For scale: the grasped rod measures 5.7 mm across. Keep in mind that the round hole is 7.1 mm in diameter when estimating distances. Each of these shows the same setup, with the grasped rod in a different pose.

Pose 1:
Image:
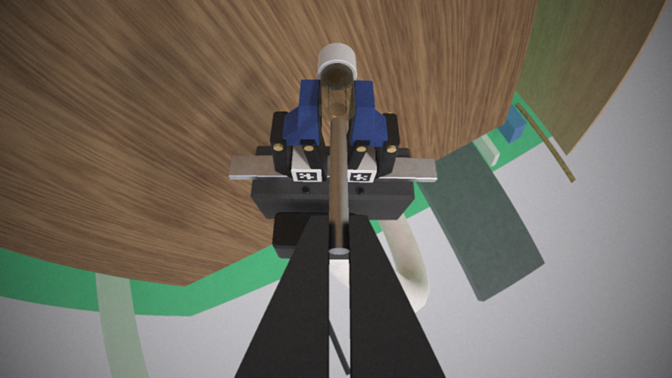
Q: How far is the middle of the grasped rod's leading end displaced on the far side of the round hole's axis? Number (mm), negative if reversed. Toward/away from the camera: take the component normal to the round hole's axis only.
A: -1
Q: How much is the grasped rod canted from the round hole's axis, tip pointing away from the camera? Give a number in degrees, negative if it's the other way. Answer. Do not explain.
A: 0
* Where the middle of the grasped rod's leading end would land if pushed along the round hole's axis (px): (338, 109)
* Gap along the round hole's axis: 7 mm

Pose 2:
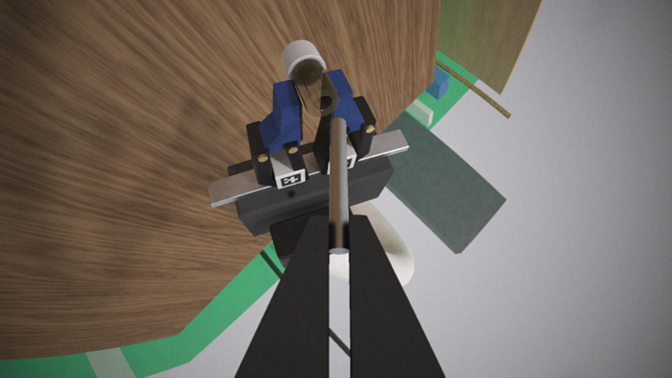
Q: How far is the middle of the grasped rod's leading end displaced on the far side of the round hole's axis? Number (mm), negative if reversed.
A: 1
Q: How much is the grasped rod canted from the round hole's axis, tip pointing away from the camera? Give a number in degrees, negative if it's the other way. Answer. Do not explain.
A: 7
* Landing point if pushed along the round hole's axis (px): (327, 102)
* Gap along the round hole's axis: 11 mm

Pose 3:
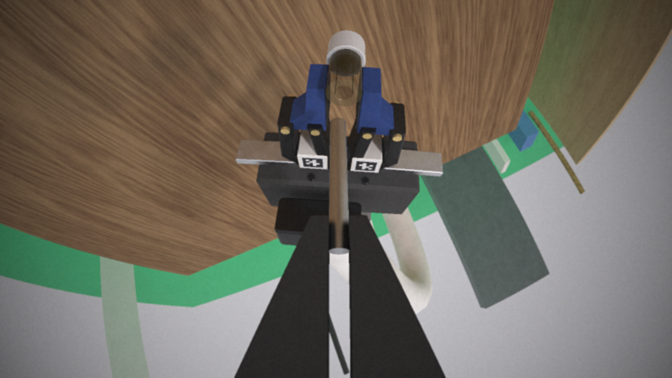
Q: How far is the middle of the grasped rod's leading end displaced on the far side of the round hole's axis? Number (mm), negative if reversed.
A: 3
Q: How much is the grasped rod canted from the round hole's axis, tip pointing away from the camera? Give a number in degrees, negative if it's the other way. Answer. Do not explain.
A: 0
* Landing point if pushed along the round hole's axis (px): (339, 97)
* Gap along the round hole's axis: 14 mm

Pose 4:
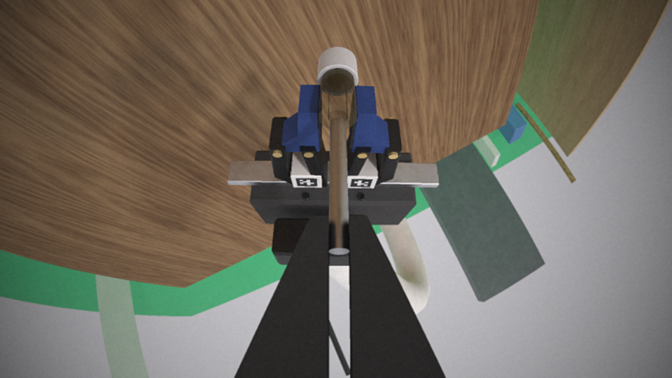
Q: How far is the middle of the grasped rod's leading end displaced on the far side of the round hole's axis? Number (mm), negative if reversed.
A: 0
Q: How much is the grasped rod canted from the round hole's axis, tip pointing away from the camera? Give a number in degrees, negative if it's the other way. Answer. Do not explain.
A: 0
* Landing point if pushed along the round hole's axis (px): (338, 117)
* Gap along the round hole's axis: 3 mm

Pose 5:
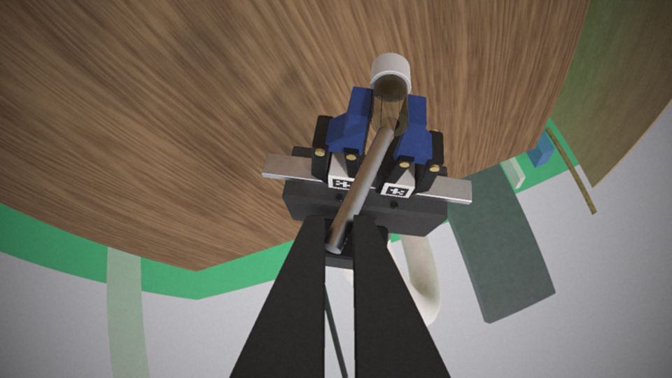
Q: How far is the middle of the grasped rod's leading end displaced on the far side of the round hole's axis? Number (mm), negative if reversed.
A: 1
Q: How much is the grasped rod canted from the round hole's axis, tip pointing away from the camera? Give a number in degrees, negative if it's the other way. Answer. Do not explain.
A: 3
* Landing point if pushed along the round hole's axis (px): (386, 125)
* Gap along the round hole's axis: 3 mm

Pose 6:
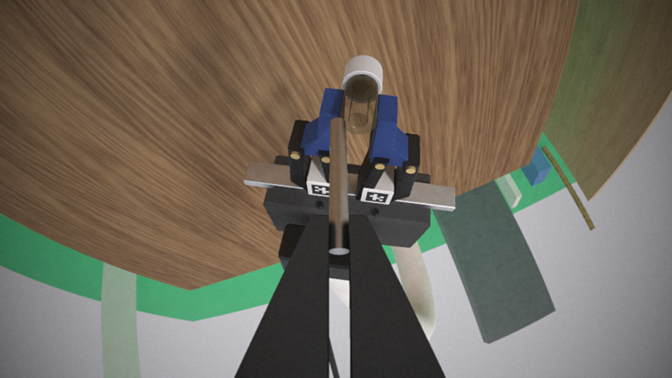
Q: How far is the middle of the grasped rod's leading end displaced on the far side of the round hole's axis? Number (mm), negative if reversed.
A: 0
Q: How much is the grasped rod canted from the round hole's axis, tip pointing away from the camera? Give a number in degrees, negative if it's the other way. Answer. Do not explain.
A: -4
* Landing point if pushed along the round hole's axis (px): (339, 117)
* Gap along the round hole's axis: 3 mm

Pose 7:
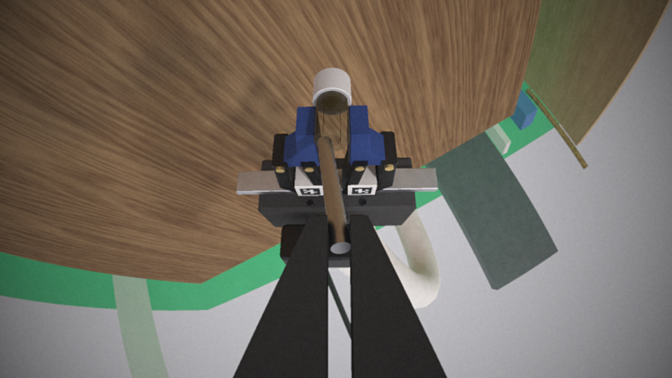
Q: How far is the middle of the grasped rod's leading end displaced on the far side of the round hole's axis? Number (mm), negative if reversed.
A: -2
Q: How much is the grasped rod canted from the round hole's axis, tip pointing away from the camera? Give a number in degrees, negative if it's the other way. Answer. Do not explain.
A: 16
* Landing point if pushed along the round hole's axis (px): (324, 137)
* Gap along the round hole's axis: 2 mm

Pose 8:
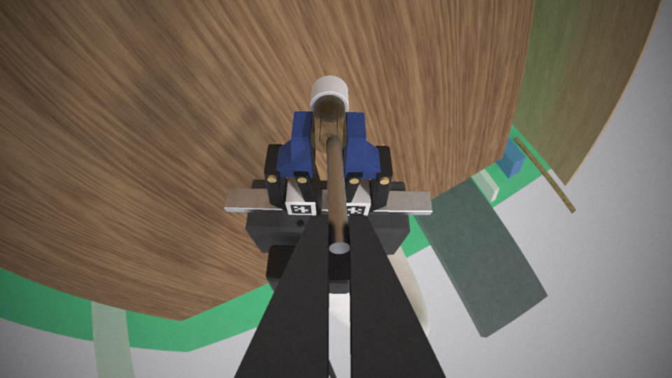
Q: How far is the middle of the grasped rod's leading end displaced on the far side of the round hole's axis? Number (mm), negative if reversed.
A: 0
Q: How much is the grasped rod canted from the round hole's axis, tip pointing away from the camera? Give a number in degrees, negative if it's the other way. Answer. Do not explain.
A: 6
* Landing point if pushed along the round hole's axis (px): (333, 140)
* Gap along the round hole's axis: 1 mm
